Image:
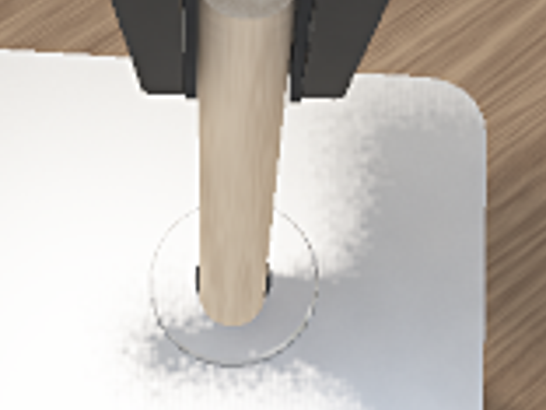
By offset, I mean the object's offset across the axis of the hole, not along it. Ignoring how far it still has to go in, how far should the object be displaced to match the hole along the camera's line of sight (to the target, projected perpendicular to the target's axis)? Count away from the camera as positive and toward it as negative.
+2 mm
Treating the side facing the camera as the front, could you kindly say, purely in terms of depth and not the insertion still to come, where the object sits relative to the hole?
In front of it
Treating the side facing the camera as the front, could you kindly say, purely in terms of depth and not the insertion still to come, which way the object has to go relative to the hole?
Toward the back
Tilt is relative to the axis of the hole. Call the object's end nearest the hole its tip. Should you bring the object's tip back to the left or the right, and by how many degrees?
The right, 7°
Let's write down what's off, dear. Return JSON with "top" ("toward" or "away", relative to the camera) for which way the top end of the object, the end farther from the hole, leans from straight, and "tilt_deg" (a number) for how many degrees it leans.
{"top": "away", "tilt_deg": 6}
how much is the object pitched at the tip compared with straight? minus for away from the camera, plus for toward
+6°
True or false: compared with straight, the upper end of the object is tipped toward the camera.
False
